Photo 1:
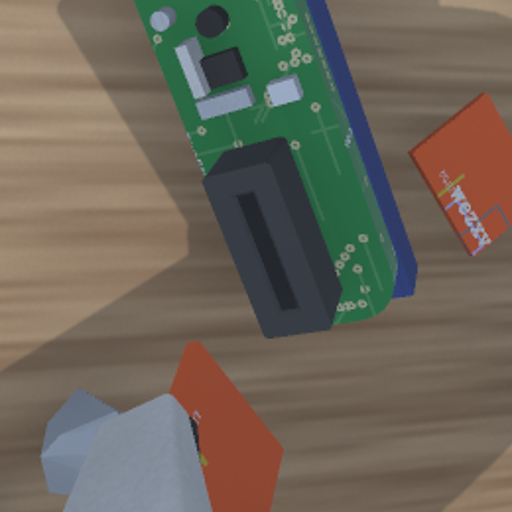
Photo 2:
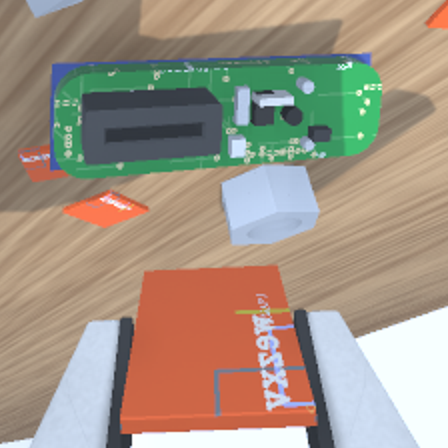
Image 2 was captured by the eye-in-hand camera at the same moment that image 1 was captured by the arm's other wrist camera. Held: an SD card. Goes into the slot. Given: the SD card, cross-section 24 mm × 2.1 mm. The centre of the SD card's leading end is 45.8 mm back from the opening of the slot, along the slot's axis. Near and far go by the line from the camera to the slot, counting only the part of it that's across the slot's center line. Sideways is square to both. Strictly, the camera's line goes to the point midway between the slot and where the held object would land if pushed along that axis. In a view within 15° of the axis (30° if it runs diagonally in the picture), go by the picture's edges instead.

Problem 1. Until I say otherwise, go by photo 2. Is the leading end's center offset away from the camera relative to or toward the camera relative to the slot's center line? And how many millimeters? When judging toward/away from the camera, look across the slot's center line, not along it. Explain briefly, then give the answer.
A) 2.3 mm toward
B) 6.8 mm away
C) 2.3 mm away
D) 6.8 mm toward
Photo 2: leading end at (211, 273), slot at (155, 133)
Photo 1: leading end at (237, 396), slot at (267, 254)
Let g be the gap along the axis, d the offset away from photo 2's camera, and s the offset to the right in photo 2
s ≈ -2.4 mm
In photo 2 it looks 26.2 mm out along the axis: 0.44 g + 0.9 d + 0.02 s = 26.2
In photo 1 it looks 19.6 mm out along the axis: 0.53 g - 0.79 d - 0.31 s = 19.6
Solving: g = 45.7 mm, d = 6.8 mm
=> B
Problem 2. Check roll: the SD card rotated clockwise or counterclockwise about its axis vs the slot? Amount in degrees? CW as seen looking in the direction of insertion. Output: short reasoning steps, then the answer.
Across its leading end, its midline runs from (144, 276) to (277, 270)
Matched to the slot, that would run from (144, 270) to (277, 275)
So it's rolled about 5° counterclockwise
=> counterclockwise, 5°
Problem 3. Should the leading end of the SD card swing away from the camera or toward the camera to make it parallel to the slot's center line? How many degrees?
toward, 12°
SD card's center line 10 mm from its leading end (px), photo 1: (219, 460)
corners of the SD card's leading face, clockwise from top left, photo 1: (187, 341), (199, 339), (284, 447), (271, 448)
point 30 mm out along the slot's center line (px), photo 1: (224, 343)
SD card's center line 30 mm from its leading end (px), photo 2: (217, 409)
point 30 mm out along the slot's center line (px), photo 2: (185, 192)
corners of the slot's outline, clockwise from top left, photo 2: (106, 130), (203, 124), (202, 136), (106, 143)
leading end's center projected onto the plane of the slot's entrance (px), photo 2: (158, 159)
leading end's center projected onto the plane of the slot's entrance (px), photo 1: (300, 243)
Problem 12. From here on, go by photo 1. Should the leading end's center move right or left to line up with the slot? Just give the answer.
left
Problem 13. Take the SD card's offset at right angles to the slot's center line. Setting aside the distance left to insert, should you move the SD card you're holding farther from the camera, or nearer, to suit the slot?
Farther
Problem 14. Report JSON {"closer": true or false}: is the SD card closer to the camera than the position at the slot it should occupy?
{"closer": true}
